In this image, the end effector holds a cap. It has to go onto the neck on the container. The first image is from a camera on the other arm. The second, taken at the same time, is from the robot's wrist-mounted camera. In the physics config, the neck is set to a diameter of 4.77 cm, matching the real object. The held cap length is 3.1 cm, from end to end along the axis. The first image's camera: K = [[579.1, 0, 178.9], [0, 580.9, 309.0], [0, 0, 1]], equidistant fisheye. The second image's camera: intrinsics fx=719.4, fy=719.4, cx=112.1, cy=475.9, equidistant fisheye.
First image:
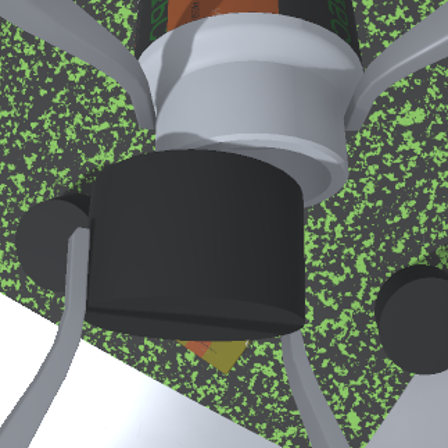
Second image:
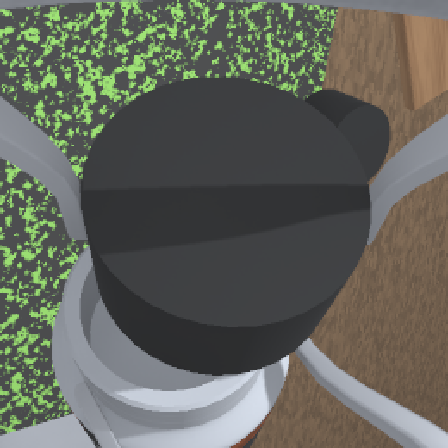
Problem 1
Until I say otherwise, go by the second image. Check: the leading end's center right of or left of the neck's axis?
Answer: right
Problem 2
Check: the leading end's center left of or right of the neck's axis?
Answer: right
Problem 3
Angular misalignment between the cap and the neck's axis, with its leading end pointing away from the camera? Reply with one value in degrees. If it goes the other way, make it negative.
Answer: 1
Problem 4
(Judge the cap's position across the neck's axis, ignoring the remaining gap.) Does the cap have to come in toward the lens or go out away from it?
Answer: in
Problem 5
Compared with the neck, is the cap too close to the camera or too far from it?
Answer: Too far
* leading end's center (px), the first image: [197, 198]
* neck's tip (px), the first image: [251, 182]
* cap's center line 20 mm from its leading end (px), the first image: [194, 275]
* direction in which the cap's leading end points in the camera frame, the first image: [0.04, -0.98, 0.21]
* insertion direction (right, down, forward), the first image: [0.02, -0.98, 0.19]
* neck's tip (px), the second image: [168, 304]
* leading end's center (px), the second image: [215, 260]
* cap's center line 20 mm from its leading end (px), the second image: [223, 218]
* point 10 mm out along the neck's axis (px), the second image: [168, 287]
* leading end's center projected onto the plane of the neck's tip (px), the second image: [214, 265]
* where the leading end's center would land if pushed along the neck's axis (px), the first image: [197, 187]
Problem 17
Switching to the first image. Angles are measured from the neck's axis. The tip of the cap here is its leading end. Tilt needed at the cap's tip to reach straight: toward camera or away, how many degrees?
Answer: Toward, 2°
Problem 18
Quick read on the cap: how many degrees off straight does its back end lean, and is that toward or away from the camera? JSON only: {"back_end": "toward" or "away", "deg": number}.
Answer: {"back_end": "toward", "deg": 2}
